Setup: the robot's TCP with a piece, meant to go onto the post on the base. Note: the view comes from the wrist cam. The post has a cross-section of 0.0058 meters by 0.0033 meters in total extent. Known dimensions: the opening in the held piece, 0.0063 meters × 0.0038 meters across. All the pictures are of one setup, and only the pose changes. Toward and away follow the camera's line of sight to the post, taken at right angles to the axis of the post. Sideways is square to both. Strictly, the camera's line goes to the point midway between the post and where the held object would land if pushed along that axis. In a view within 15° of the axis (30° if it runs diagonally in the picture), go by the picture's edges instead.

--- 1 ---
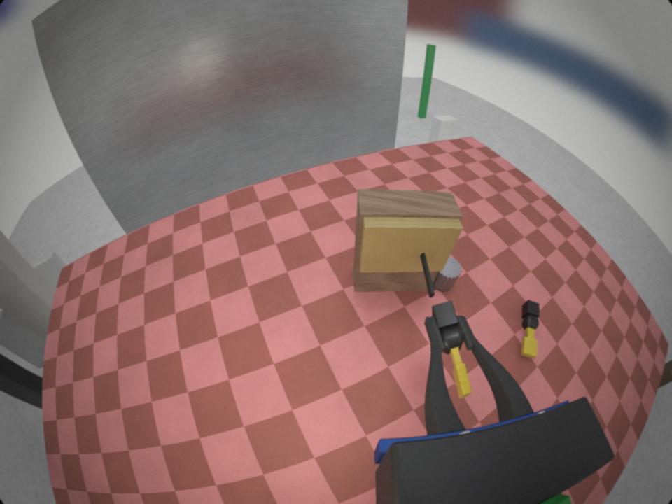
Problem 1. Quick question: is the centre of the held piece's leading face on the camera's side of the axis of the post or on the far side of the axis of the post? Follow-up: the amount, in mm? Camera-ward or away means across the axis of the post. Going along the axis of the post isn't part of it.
2 mm to the far side
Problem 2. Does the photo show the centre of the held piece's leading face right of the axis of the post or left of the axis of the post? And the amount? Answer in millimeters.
4 mm right
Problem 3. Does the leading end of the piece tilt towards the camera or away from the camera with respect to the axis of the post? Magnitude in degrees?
1° away
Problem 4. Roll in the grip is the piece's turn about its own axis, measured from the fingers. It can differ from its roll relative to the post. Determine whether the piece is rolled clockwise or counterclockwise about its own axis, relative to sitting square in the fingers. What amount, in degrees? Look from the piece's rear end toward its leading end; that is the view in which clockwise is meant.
17° counterclockwise
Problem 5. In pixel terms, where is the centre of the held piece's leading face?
[441, 308]

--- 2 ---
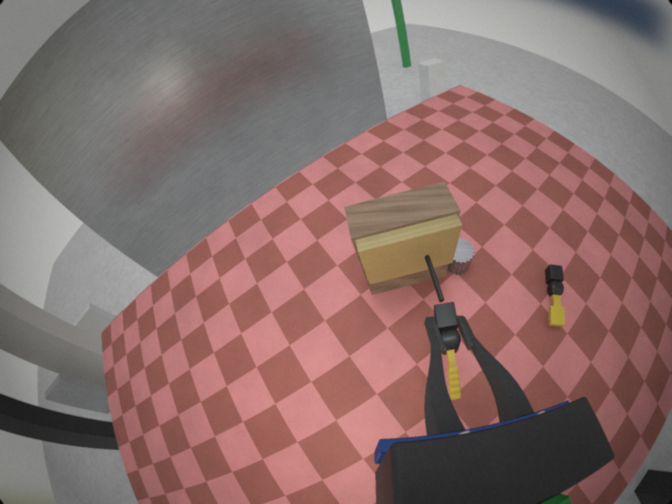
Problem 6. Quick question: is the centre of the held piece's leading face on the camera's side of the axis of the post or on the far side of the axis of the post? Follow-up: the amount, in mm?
1 mm to the far side
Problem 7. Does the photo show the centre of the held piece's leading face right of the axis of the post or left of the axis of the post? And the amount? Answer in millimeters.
0 mm
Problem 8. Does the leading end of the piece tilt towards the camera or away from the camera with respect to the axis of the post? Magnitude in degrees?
9° away
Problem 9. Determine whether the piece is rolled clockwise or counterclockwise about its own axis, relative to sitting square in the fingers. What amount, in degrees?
19° counterclockwise
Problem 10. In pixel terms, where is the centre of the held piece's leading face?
[443, 308]

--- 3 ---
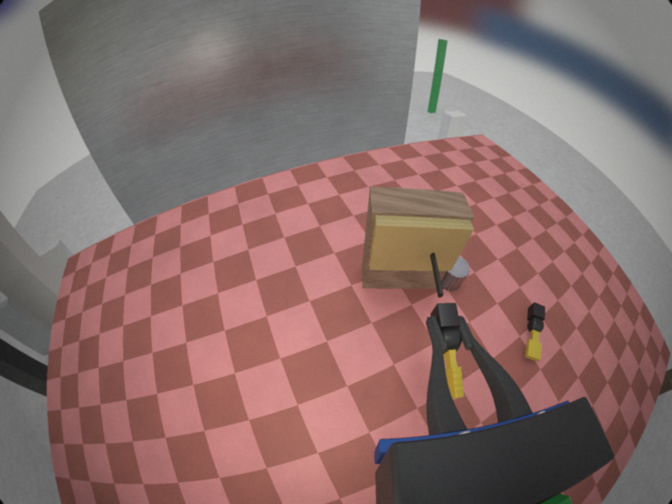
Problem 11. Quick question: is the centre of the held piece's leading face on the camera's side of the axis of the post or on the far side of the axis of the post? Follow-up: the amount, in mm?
0 mm
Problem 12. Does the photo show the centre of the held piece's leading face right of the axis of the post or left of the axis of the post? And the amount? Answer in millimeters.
0 mm
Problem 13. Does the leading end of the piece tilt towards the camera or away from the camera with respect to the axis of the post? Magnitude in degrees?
0°
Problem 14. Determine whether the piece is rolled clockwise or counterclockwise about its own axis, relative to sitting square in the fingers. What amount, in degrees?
0°
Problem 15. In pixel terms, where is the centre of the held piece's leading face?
[442, 308]

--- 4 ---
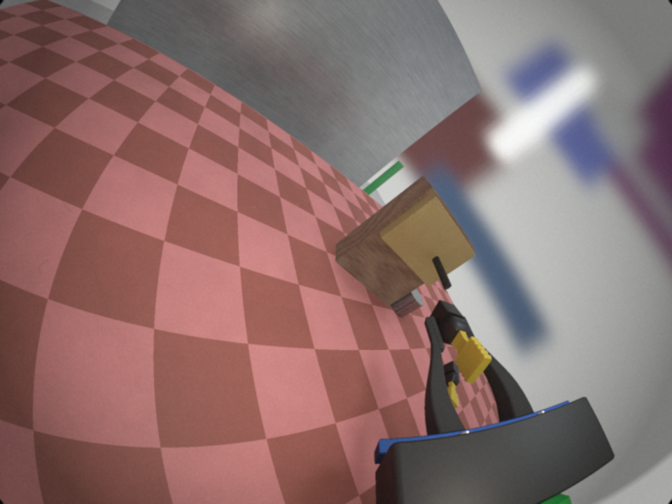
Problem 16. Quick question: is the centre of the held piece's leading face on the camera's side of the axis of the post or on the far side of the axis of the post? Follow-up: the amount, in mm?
0 mm
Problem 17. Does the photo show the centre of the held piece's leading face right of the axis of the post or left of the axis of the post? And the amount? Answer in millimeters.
9 mm left
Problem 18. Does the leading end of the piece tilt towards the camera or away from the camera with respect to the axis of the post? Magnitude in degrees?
15° away
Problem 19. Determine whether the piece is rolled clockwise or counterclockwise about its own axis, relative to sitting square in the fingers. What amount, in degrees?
20° clockwise
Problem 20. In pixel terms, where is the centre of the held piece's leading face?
[441, 312]

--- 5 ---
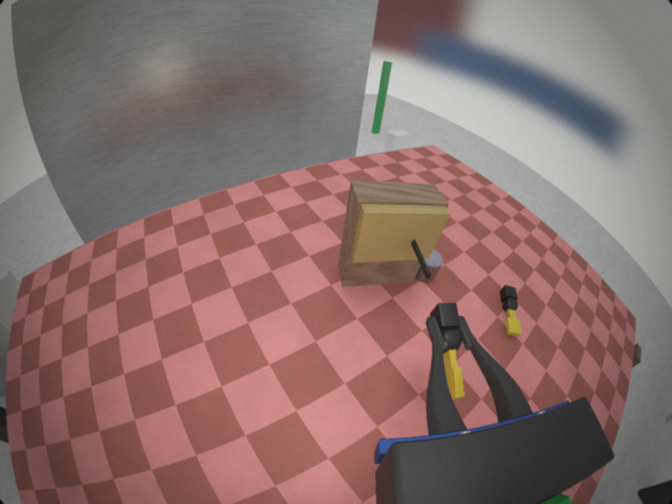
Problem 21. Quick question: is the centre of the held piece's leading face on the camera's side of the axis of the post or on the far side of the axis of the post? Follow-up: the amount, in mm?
0 mm
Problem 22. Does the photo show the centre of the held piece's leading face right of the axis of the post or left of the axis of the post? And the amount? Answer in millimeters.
0 mm
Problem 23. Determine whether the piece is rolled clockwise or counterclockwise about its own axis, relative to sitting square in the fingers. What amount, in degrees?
4° clockwise
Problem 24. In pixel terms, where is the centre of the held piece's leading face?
[442, 308]
